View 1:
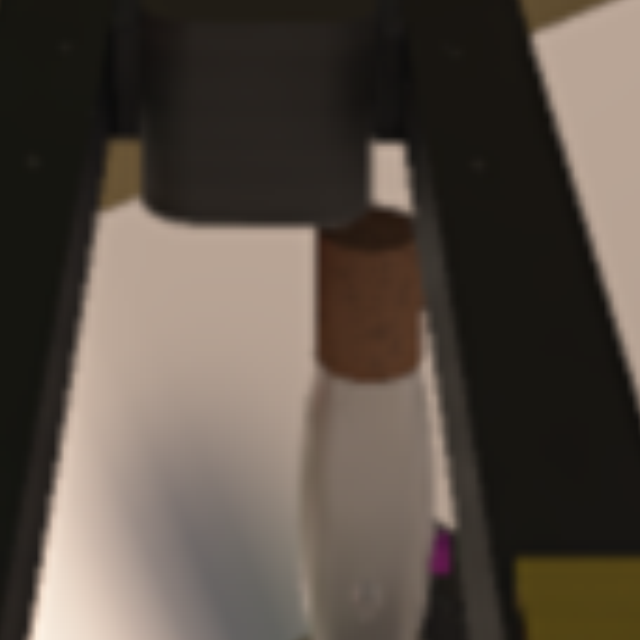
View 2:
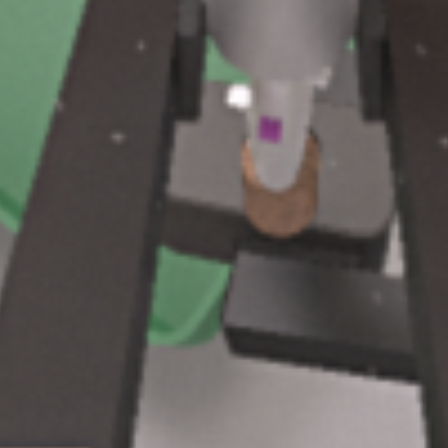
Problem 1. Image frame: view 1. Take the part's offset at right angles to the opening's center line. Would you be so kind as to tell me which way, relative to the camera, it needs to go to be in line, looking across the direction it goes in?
Away from the camera

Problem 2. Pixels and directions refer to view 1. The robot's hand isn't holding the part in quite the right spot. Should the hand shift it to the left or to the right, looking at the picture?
It should shift it to the left.
